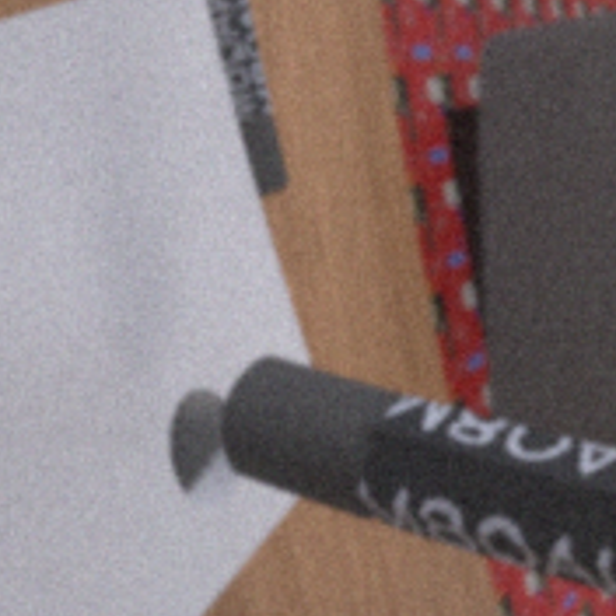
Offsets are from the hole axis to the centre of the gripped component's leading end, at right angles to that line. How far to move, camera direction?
7 mm away from the camera.
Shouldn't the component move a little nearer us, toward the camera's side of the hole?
No
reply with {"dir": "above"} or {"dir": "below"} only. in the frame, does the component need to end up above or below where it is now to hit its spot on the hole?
{"dir": "below"}
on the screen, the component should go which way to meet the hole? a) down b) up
a
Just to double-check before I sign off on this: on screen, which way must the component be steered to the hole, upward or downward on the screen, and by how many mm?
Downward, 3 mm
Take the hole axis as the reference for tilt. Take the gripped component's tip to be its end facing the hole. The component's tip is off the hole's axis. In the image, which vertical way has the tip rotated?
Up
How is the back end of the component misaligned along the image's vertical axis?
Tilted down
